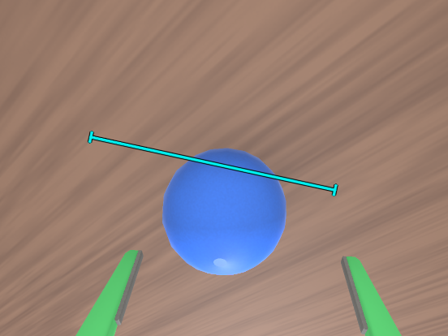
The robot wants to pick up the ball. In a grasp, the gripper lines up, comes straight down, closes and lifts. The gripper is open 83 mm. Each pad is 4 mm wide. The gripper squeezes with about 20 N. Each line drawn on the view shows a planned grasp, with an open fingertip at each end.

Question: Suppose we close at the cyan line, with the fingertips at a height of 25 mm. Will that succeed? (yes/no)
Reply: no
